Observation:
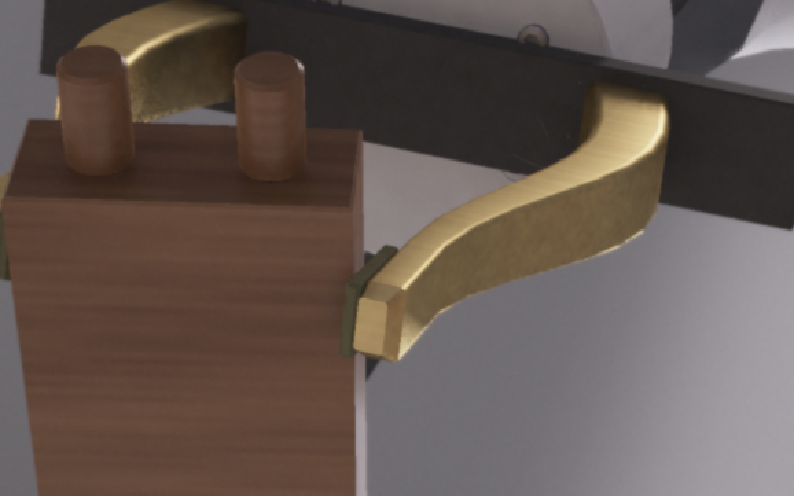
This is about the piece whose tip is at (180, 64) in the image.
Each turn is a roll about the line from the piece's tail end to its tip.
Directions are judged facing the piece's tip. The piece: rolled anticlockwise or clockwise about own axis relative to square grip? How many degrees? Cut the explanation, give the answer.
Anticlockwise, 16°
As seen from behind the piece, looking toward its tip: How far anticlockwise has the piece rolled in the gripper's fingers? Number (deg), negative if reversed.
-16
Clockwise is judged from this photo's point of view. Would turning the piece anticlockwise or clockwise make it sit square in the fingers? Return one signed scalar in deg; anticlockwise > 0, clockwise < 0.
-16
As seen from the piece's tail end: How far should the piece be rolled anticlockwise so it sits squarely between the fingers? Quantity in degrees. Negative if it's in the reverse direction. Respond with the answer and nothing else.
16
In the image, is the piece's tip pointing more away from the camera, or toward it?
Toward
